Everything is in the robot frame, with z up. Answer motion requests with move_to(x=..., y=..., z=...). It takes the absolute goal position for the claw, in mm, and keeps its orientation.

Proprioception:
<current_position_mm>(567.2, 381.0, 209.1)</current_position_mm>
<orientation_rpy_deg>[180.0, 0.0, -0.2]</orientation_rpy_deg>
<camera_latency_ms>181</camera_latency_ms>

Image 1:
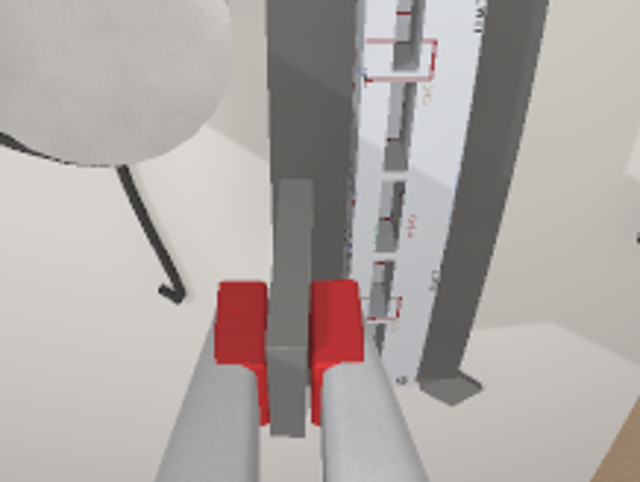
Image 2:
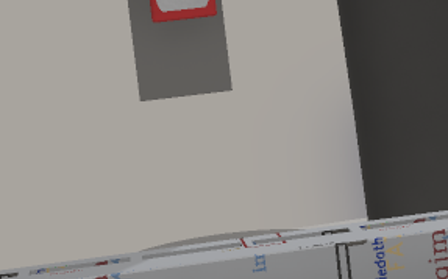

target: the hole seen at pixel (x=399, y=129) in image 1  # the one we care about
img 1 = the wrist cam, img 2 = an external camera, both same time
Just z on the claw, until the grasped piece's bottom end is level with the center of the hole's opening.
move_to(x=567.2, y=381.0, z=168.1)
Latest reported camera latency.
181 ms
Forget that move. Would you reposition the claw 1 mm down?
move_to(x=567.2, y=381.0, z=208.1)
